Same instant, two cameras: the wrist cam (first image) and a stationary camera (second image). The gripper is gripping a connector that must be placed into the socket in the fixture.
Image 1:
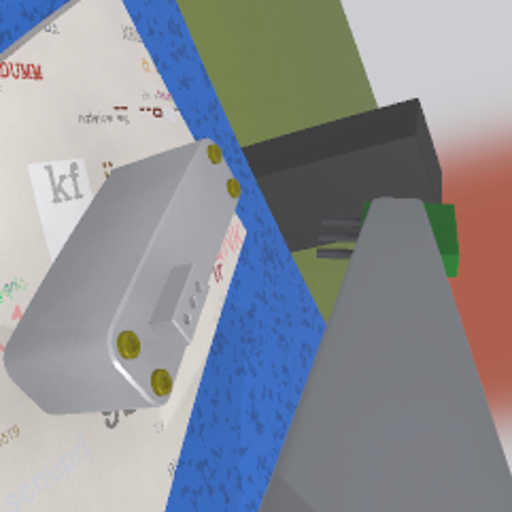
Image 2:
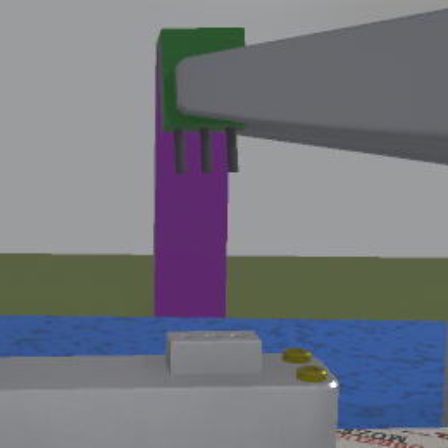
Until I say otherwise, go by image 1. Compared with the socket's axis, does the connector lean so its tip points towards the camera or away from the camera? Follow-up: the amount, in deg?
Towards, 13 degrees
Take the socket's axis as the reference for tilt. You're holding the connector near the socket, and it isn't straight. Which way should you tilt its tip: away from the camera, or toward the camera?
away
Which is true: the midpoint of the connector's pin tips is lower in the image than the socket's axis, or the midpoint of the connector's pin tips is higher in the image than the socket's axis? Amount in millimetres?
Higher, 8 mm
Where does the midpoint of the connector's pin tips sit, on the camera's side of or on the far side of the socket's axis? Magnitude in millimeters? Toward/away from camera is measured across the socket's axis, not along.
Camera's side, 2 mm
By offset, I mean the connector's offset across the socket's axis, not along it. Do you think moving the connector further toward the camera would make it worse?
Yes
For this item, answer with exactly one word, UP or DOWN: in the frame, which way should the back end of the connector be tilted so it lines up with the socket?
UP
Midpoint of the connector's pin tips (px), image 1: (319, 236)
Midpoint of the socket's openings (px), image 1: (193, 302)
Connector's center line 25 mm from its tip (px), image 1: (441, 239)
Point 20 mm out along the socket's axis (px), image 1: (269, 287)
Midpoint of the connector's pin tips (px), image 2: (207, 172)
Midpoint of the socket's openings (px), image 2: (213, 335)
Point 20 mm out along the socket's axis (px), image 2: (215, 239)
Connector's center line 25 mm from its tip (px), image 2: (201, 46)
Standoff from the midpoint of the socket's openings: 35 mm
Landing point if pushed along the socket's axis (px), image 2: (203, 346)
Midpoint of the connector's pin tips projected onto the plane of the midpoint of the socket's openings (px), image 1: (180, 269)
